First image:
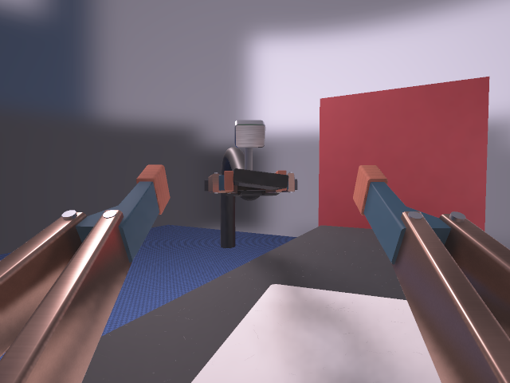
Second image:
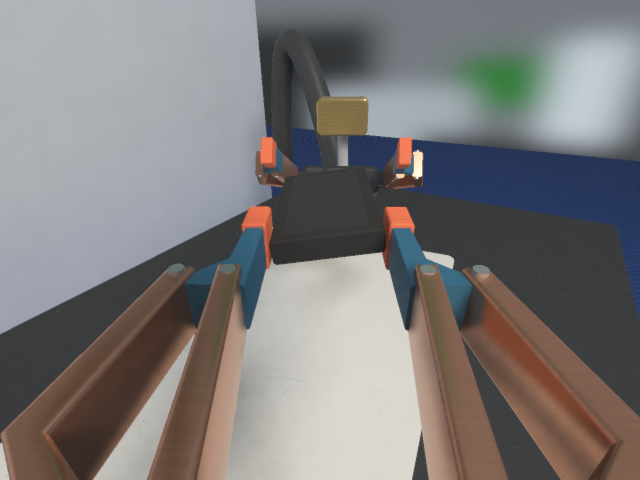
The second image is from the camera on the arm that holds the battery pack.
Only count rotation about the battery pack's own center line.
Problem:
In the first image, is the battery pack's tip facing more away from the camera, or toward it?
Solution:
Toward
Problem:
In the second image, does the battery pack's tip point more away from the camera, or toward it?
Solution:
Away
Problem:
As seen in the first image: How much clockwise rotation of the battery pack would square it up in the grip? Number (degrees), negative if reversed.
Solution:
-8
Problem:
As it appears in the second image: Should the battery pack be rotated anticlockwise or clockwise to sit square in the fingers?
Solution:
Clockwise
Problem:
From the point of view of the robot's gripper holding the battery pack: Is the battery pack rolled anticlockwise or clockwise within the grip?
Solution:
Anticlockwise
